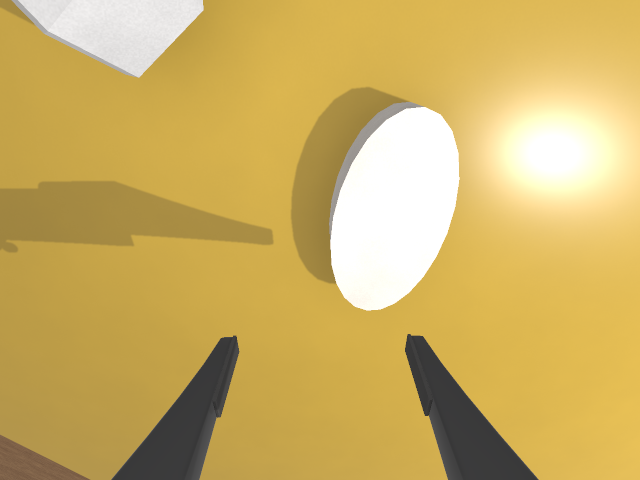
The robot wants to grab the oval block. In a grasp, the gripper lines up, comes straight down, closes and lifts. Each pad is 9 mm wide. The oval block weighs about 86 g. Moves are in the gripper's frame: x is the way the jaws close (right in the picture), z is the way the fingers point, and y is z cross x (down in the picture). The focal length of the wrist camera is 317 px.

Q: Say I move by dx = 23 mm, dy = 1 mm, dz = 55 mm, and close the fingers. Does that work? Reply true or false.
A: true
